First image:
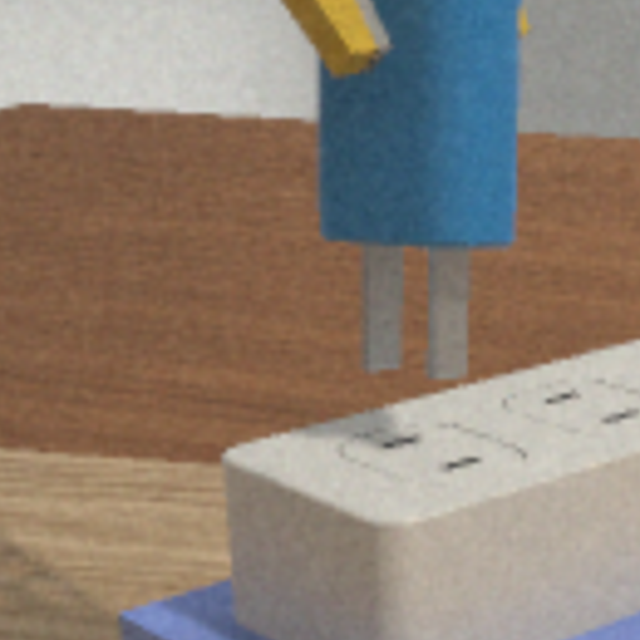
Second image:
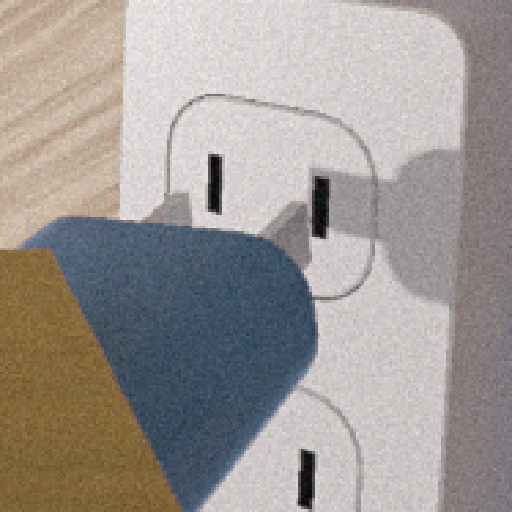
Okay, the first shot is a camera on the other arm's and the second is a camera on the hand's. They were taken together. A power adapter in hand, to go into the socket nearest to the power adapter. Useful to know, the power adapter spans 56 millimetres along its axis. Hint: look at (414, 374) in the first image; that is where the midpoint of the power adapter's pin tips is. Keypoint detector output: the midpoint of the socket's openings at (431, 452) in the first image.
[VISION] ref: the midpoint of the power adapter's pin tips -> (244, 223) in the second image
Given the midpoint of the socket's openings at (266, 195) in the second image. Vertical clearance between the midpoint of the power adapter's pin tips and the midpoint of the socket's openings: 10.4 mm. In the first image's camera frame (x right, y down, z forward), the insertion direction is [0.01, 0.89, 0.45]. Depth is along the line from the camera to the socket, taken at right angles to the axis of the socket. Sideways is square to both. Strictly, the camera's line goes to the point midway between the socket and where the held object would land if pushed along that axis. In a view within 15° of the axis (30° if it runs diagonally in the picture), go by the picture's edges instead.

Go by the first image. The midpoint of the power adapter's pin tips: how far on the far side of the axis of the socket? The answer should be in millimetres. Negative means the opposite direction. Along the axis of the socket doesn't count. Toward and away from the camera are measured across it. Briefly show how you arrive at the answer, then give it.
The first image: tip at (414, 374), socket at (431, 452)
The second image: tip at (244, 223), socket at (266, 195)
Let g be the gap along the axis, d the offset away from the first image's camera, and s the offset to the right in the first image
s ≈ -2.0 mm
In the first image it looks 10.6 mm out along the axis: 0.95 g + 0.32 d = 10.6
In the second image it looks 1.6 mm across the axis (down is positive): 0.95 d + 0.31 s = 1.6
Solving: g = 10.4 mm, d = 2.3 mm
Answer: +2.3
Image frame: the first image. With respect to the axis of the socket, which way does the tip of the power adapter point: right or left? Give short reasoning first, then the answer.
Tip at (414, 374)
30 mm back along its center line: (416, 144)
If it were straight, that would be at (406, 147)
The difference has a component of 9.7 px right
At about 7.65 px/mm, that's 9.7 / 7.65 = 1.3 mm
Its back end leans asin(1.3 / 30) = 2° that way, so its tip points left
Answer: Left
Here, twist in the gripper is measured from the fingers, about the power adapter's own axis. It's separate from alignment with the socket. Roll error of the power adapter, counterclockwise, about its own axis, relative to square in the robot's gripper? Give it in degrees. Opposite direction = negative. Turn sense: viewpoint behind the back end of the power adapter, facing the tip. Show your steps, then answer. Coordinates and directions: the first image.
Across its tip, its midline runs from (397, 375) to (430, 372)
Square in the fingers, that would run from (395, 375) to (432, 372)
So it's rolled about 6° counterclockwise
Answer: +6
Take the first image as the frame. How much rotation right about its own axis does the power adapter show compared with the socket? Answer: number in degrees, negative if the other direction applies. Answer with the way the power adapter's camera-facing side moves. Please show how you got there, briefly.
Across its tip, its midline runs from (397, 375) to (430, 372)
Matched to the socket, that would run from (395, 375) to (431, 372)
So it's rolled about 6° right
Answer: +6
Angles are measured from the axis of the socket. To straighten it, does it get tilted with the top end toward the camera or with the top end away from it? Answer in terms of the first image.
Top toward
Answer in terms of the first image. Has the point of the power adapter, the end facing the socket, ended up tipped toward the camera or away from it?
Toward the camera
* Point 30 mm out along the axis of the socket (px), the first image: (424, 232)
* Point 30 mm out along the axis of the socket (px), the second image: (112, 267)
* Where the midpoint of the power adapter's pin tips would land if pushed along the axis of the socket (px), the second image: (292, 200)
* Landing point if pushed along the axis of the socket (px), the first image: (416, 447)
